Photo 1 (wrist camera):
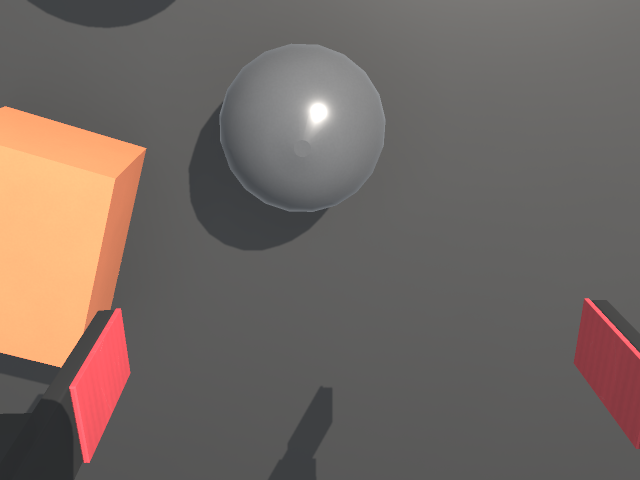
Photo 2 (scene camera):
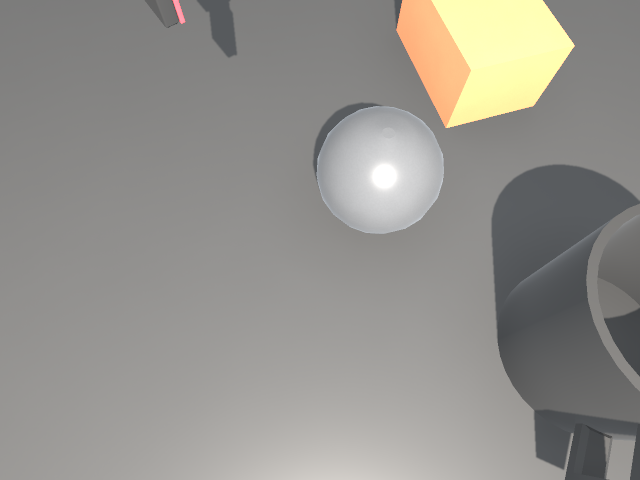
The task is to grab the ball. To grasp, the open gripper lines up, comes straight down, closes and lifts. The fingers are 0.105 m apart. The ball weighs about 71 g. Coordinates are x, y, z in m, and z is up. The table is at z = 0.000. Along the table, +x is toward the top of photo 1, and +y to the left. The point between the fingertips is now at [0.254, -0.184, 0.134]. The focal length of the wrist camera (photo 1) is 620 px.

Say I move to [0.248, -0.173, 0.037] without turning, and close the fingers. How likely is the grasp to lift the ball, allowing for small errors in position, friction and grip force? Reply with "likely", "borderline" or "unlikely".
unlikely
